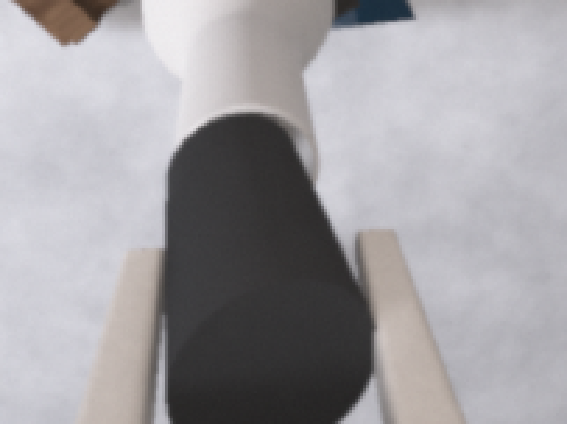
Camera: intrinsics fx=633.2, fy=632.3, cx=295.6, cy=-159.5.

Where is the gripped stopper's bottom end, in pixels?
[233, 172]
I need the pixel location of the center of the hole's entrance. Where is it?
[247, 171]
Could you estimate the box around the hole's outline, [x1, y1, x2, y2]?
[178, 112, 314, 228]
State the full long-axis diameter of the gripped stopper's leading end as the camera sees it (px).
137 px
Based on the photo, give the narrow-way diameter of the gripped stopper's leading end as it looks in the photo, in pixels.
111 px
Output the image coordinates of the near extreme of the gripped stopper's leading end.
[231, 114]
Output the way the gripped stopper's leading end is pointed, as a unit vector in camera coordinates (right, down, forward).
[-0.24, -0.20, 0.95]
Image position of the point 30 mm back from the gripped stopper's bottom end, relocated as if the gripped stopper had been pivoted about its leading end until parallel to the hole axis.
[235, 318]
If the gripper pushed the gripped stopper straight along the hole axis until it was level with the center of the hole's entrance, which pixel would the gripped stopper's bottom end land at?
[233, 141]
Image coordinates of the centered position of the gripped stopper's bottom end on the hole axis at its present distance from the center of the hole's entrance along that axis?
[248, 203]
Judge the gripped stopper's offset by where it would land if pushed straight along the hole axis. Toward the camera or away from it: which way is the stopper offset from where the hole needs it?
Toward
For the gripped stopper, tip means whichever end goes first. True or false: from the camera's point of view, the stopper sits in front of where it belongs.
True
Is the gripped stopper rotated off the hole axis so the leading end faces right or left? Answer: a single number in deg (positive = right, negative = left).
-8
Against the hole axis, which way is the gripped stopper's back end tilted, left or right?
right
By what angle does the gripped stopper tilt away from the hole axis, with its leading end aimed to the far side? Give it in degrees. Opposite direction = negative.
1
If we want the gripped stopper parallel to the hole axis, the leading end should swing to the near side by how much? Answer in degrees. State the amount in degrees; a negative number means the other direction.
1
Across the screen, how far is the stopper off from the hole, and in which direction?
2.8 mm to the left
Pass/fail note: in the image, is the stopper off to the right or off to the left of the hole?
Off to the left
